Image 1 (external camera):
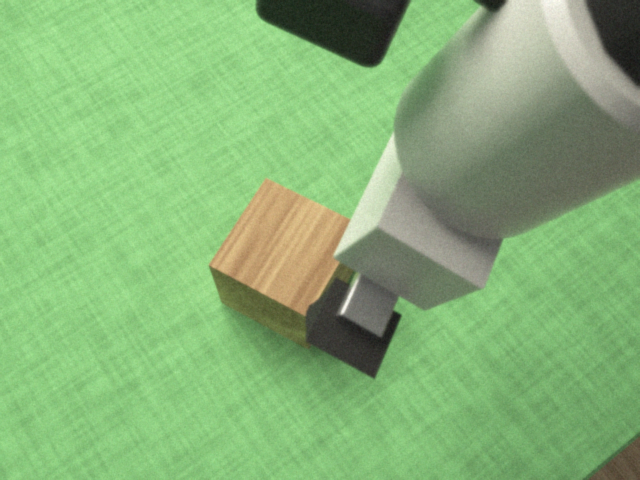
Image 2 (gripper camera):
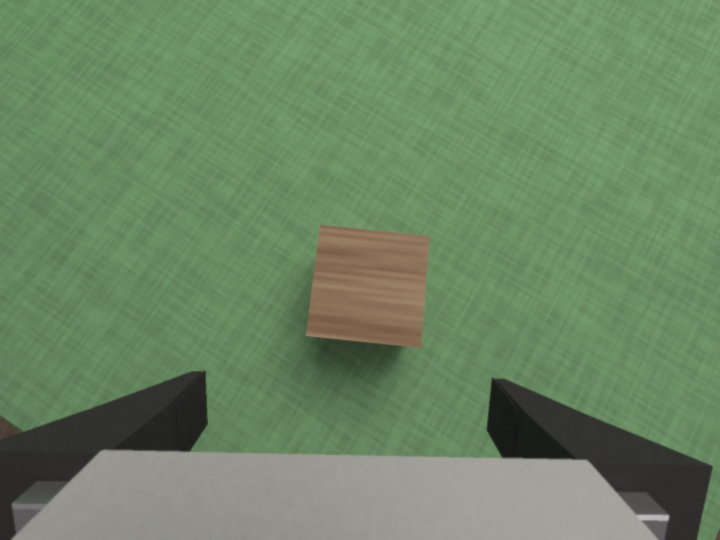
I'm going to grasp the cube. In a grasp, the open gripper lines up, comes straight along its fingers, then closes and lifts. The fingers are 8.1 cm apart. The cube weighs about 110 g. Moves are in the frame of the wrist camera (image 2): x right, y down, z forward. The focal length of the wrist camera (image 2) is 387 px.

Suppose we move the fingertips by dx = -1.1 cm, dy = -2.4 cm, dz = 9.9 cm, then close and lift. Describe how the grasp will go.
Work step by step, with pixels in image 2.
Open fingertips: (260, 292) and (408, 296)
Their height above the table: 3.7 cm
Way in: a finger hits the cube at (414, 323).
Answer: A finger hits the cube on the way in.

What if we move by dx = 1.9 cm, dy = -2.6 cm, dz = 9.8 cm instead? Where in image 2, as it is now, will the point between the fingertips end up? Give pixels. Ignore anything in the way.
(389, 290)

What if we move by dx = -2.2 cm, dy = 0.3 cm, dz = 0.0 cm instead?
(272, 411)

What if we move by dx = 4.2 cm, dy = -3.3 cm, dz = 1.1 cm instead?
(483, 283)

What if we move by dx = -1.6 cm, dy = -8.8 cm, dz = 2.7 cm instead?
(304, 129)
